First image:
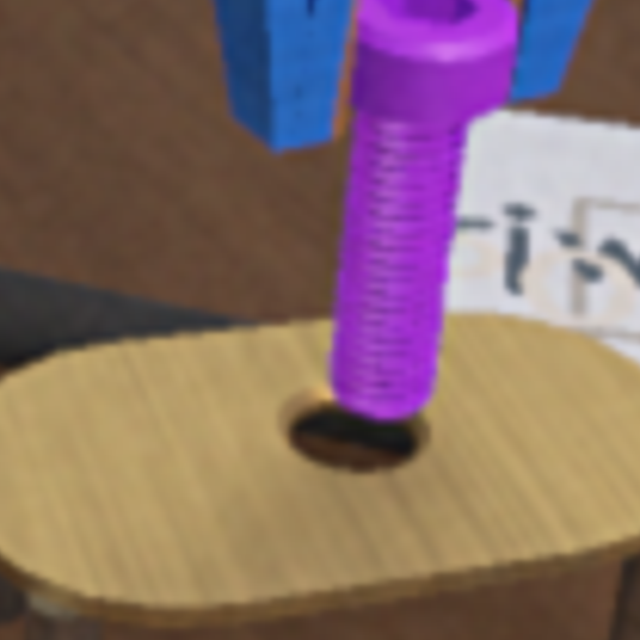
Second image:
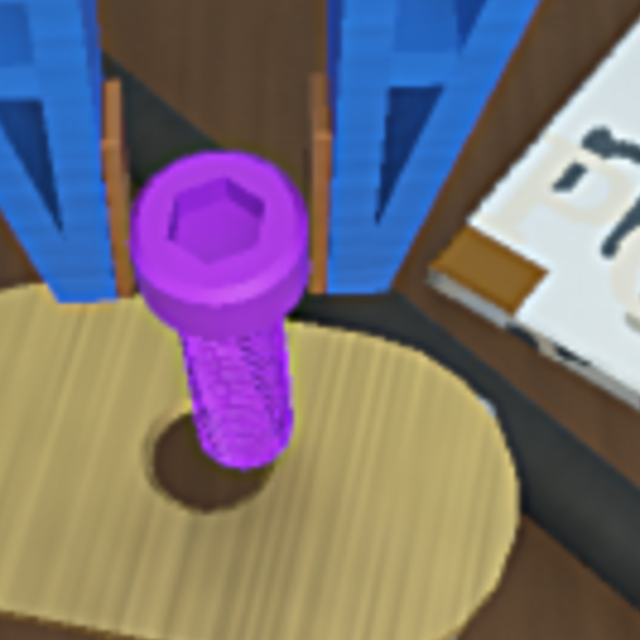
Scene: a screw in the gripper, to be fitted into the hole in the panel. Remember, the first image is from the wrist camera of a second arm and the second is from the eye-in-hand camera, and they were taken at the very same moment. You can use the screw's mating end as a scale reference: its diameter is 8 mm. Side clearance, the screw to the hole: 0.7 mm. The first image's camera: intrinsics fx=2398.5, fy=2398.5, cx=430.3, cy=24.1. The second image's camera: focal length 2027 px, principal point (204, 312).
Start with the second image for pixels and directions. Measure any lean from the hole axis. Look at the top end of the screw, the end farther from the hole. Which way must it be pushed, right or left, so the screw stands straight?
Right
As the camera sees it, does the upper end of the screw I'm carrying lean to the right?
No
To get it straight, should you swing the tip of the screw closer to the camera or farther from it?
closer
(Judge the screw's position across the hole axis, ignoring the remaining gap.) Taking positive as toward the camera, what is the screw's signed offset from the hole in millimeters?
-1.4 mm
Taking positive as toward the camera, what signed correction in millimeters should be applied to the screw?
+1.4 mm
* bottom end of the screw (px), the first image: (380, 386)
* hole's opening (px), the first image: (353, 426)
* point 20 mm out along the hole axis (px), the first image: (382, 183)
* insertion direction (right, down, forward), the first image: [-0.11, 0.90, 0.42]
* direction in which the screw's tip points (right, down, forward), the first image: [-0.11, 0.87, 0.48]
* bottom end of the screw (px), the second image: (245, 426)
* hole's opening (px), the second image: (208, 453)
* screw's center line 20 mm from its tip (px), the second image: (228, 305)
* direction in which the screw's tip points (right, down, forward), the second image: [0.08, 0.49, 0.87]
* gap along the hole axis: 1.6 mm
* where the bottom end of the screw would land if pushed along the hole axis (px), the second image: (246, 436)
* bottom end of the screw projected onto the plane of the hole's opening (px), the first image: (378, 405)
